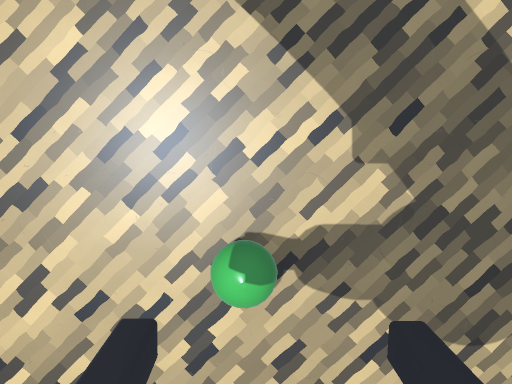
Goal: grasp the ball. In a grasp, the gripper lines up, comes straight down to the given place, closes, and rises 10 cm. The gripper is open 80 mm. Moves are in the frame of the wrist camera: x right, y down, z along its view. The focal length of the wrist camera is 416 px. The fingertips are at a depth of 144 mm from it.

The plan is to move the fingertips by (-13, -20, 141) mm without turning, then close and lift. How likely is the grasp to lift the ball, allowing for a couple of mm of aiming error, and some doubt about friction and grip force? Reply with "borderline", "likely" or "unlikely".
unlikely

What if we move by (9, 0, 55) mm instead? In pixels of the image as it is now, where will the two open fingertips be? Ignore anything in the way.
(203, 298) and (370, 300)

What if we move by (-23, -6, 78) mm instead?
(148, 276) and (298, 278)

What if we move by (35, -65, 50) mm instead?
(259, 161) and (429, 164)

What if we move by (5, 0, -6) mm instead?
(168, 345) and (407, 347)

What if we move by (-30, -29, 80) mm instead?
(136, 233) and (284, 235)

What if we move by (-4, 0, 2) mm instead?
(148, 337) and (375, 339)

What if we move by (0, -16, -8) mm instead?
(152, 298) and (395, 301)
